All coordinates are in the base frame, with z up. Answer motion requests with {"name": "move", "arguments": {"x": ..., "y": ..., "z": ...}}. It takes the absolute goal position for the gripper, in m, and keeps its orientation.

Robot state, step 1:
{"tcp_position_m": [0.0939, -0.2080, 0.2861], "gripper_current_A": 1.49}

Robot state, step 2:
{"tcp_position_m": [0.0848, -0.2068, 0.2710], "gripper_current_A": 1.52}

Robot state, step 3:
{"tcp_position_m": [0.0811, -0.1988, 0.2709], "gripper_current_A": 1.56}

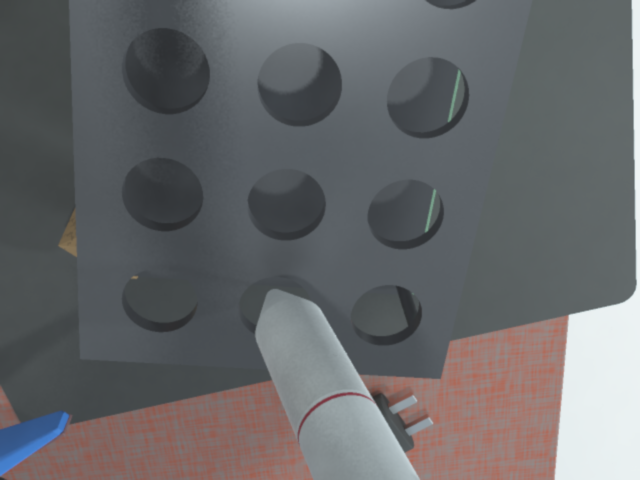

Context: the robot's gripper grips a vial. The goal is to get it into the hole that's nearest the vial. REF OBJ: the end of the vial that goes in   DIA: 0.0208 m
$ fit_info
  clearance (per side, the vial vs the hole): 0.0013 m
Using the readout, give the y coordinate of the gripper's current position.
-0.1988
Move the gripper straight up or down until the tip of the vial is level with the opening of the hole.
{"name": "move", "arguments": {"x": 0.0811, "y": -0.1988, "z": 0.2689}}
